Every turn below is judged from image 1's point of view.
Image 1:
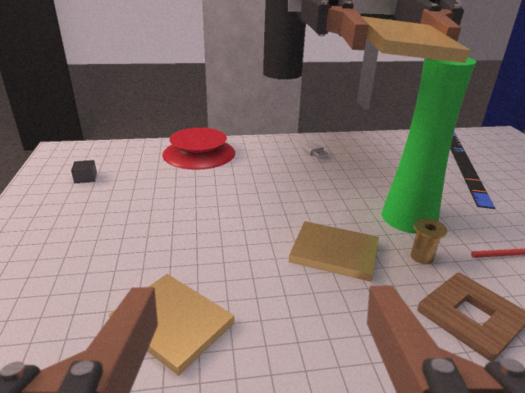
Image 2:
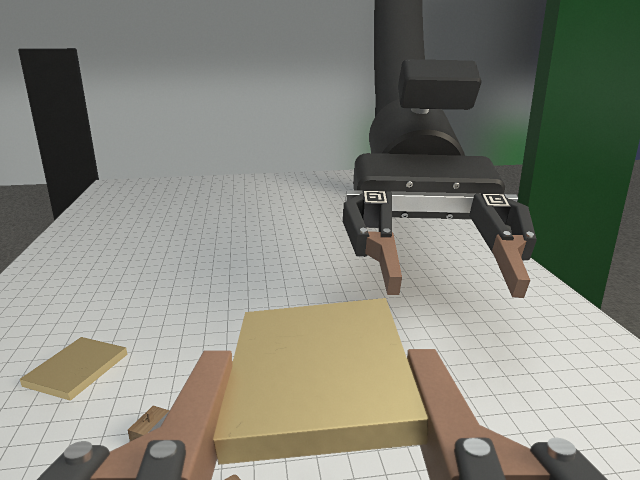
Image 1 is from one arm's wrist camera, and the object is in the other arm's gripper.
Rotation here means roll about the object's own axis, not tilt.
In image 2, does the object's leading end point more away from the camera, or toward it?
Away
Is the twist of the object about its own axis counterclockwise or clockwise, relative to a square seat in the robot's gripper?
Clockwise
